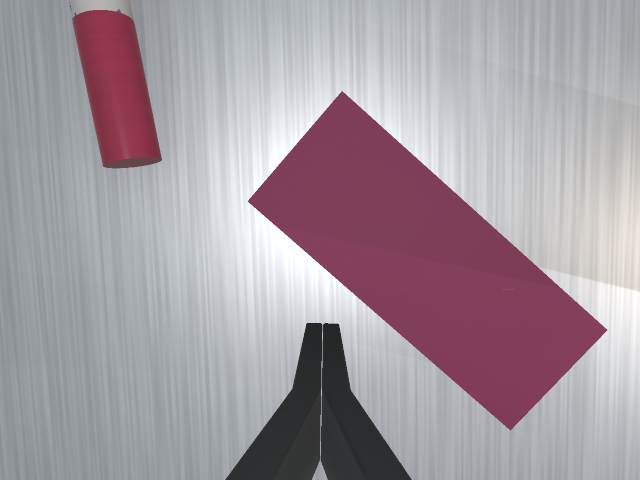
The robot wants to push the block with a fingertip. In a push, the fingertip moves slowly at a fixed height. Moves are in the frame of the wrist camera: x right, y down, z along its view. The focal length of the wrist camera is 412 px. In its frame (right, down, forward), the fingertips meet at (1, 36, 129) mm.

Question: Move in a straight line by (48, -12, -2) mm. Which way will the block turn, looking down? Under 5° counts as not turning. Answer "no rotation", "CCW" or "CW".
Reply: CCW

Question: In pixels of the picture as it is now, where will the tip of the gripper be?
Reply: (477, 317)
